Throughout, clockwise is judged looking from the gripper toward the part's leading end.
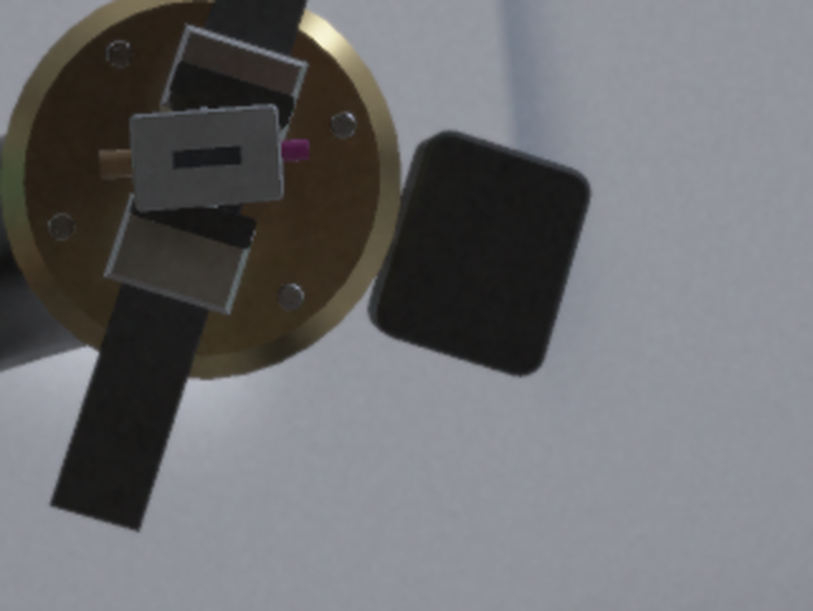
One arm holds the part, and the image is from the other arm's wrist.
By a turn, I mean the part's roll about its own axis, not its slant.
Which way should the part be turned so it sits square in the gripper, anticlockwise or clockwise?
Anticlockwise

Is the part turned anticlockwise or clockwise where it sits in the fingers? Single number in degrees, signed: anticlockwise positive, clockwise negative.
-22.0
